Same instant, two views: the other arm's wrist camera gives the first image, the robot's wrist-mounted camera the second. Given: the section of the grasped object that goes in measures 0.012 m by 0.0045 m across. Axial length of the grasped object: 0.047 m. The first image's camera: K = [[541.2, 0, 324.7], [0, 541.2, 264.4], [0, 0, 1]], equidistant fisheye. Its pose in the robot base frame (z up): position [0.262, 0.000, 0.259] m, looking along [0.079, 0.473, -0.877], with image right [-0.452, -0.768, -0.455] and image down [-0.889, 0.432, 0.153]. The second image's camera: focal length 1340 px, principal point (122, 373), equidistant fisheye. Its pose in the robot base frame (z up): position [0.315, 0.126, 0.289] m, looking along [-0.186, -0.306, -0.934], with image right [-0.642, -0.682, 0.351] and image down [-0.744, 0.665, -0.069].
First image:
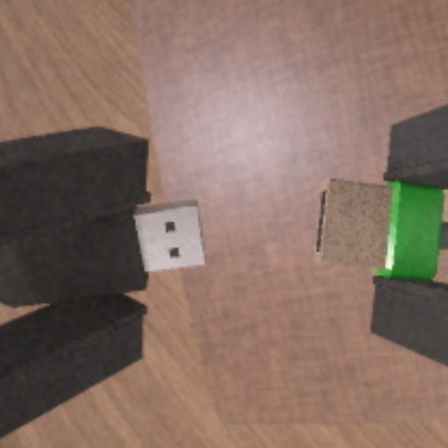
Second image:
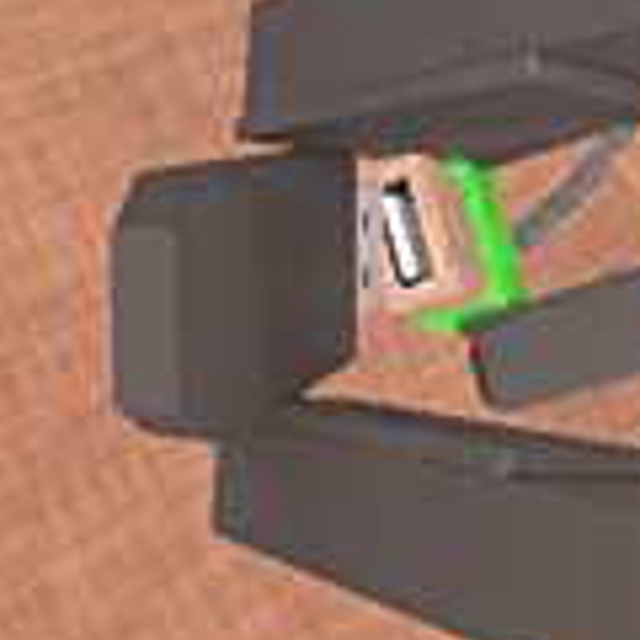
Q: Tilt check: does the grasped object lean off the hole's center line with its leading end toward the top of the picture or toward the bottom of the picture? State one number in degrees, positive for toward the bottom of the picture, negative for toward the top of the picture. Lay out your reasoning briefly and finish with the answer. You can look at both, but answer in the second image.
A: Leading end at (361, 241)
30 mm back along its center line: (242, 285)
If it were straight, that would be at (206, 204)
The difference has a component of 68.7 px toward the bottom of the picture
At about 13.13 px/mm, that's 68.7 / 13.13 = 5.2 mm
Its back end leans asin(5.2 / 30) = 10° that way, so its leading end points toward the top of the picture
So: -10
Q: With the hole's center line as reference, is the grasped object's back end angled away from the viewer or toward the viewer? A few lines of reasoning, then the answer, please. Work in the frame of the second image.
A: Leading end at (361, 241)
30 mm back along its center line: (242, 285)
If it were straight, that would be at (206, 204)
The difference has a component of 48.7 px toward the viewer
At about 11.47 px/mm, that's 48.7 / 11.47 = 4.2 mm
Its back end leans asin(4.2 / 30) = 8° that way, so its leading end points away from the viewer
So: toward
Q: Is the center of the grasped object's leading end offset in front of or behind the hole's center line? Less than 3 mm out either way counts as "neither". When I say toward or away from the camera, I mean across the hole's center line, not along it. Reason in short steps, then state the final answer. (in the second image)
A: The second image: leading end at (361, 241), hole at (403, 233)
The first image: leading end at (201, 231), hole at (321, 221)
Let g be the gap along the axis, d the offset away from the second image's camera, and s the offset downward in the second image
s ≈ 1.9 mm
In the second image it looks 3.8 mm out along the axis: 0.38 g + 0.93 d - 0.02 s = 3.8
In the first image it looks 22.5 mm out along the axis: 0.99 g + 0.14 d + 0.08 s = 22.5
Solving: g = 23.3 mm, d = -5.4 mm
So: in front
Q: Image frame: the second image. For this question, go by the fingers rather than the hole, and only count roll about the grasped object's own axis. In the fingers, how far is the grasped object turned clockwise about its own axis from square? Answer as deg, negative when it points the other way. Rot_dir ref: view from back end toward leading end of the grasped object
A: -1
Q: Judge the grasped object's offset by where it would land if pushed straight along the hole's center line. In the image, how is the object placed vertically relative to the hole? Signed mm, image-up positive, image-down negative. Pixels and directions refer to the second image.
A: -1.9 mm
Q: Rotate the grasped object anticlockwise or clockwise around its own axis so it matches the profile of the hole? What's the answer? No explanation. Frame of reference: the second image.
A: anticlockwise
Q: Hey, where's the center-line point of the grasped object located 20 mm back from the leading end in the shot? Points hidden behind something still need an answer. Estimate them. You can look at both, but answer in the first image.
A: (100, 245)
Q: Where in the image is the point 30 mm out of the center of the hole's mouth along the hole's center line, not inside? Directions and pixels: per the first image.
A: (172, 205)
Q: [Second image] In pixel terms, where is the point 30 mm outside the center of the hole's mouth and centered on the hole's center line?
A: (287, 201)
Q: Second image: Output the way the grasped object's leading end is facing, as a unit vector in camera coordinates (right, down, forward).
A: [0.46, -0.20, 0.86]
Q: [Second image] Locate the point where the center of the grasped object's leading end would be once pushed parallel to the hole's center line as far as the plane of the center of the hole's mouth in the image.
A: (442, 260)
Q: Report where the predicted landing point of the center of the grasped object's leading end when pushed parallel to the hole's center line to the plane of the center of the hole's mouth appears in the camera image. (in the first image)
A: (321, 243)
